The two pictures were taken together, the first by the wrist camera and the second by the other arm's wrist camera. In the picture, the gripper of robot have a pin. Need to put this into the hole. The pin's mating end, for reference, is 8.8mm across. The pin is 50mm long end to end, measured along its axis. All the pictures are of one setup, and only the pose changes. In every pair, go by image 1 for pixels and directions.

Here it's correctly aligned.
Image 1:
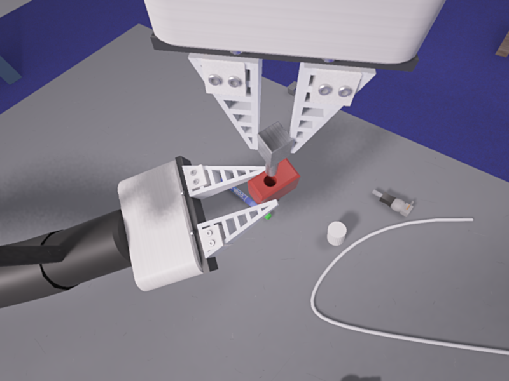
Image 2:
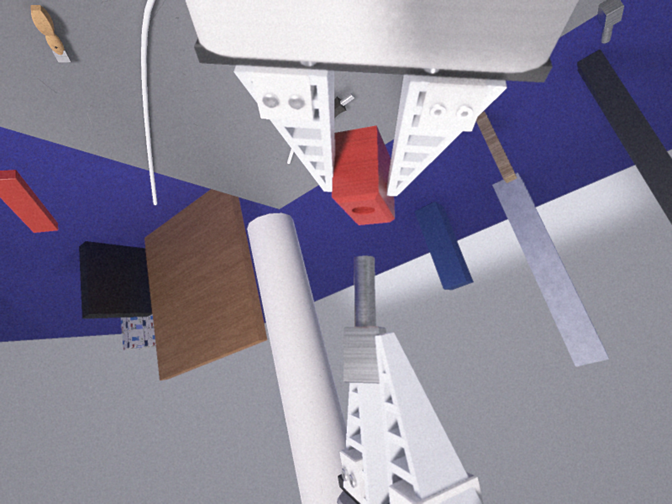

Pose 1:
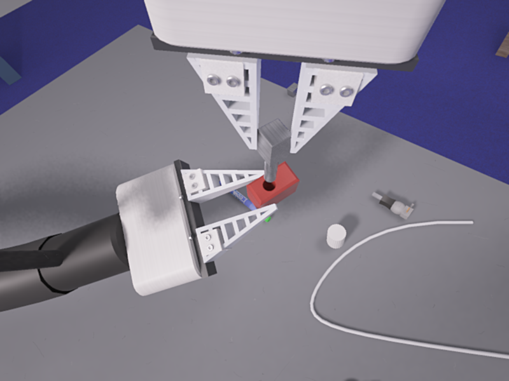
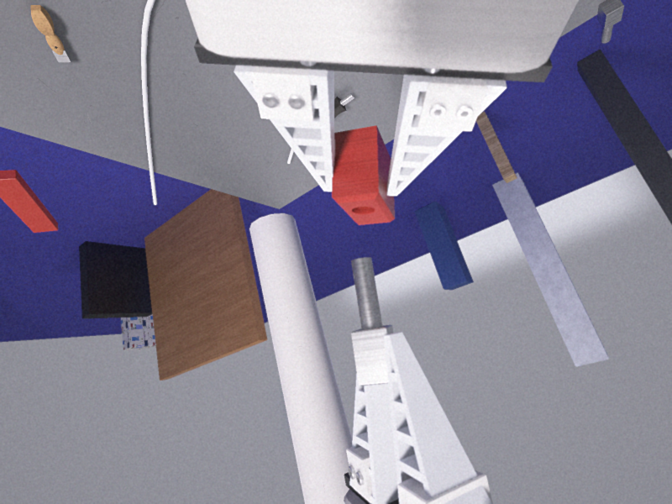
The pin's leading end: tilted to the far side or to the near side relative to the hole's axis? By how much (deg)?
9° to the near side
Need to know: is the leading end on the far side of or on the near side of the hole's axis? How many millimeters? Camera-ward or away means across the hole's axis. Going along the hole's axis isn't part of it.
1.4 mm to the near side
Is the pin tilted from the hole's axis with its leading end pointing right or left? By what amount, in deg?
0°

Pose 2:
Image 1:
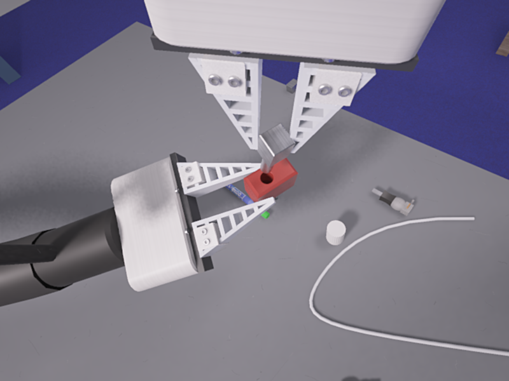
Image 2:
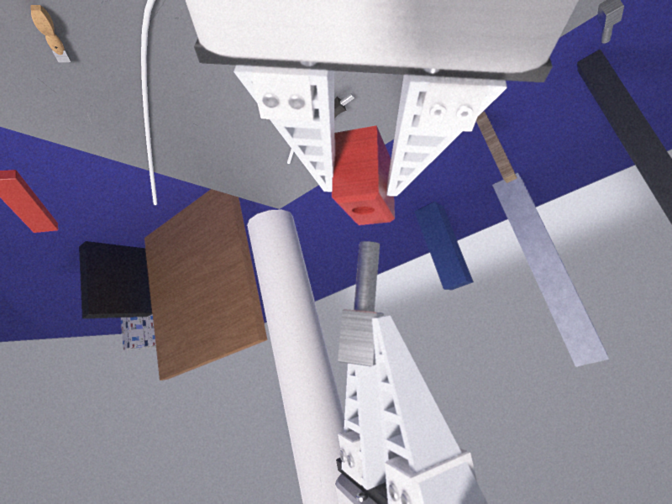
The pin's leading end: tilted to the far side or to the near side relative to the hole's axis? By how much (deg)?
4° to the far side
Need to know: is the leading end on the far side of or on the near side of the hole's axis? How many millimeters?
2.2 mm to the far side
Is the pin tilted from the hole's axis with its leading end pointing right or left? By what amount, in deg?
6° left
